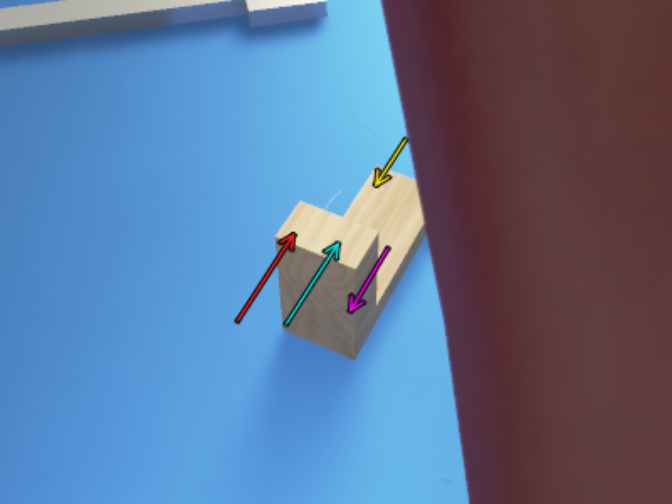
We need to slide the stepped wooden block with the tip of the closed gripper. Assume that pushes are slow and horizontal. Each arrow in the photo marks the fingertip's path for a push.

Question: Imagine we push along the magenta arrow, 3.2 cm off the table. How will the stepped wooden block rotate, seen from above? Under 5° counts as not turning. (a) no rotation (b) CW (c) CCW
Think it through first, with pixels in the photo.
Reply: The push goes from (387, 248) to (350, 310).
In the photo, it goes mostly down.
The center of mass is at (350, 263). Projected to the push's height, it's at (350, 251).
The push's line passes right of the center of mass.
Pushing down, right of the center of mass, turns it clockwise.
Answer: b
